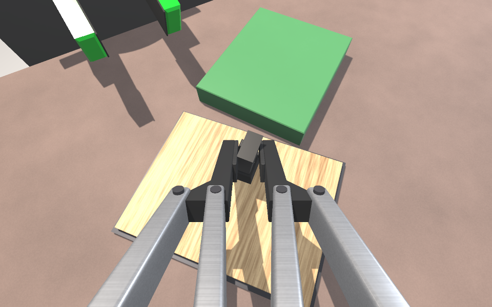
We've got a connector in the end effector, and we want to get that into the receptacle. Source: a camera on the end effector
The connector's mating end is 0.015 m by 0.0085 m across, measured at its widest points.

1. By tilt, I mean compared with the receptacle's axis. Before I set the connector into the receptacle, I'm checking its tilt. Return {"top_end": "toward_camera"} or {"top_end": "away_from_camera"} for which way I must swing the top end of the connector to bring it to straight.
{"top_end": "away_from_camera"}

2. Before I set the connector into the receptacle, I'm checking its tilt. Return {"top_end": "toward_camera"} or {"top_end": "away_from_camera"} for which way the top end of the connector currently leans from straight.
{"top_end": "toward_camera"}

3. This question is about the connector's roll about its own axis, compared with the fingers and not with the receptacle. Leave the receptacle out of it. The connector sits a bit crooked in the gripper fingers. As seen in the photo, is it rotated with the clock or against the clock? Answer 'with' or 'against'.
with

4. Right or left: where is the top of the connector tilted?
right

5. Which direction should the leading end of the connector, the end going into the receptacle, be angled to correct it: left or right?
right
